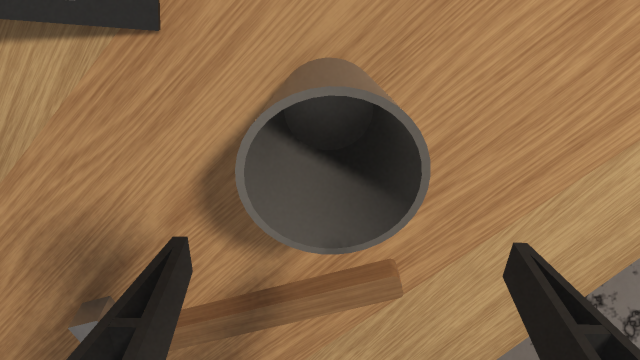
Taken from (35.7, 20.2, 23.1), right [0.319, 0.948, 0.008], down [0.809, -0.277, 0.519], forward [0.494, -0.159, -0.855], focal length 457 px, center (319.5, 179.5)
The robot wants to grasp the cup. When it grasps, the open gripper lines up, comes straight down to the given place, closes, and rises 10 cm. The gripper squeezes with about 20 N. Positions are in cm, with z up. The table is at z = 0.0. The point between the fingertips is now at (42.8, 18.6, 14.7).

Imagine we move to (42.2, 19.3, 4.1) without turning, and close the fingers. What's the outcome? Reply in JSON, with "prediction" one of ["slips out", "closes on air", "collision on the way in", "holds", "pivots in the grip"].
{"prediction": "slips out"}

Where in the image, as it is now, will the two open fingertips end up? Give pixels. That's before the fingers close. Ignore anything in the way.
(256, 76) and (433, 81)

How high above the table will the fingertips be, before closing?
4.1 cm

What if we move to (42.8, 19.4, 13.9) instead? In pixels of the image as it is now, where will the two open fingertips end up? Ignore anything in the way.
(226, 225) and (528, 231)

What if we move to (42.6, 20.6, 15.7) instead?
(260, 251) and (618, 258)

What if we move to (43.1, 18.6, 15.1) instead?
(190, 273) and (515, 279)

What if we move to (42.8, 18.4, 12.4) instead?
(201, 203) and (469, 208)
